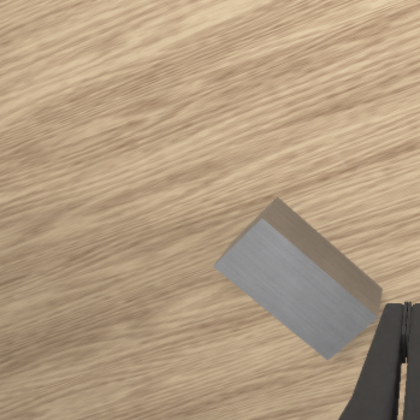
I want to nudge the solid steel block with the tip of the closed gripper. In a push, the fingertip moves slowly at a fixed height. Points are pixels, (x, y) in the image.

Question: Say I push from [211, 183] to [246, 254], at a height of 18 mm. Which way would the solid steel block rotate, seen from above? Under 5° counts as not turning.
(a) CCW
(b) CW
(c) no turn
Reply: a
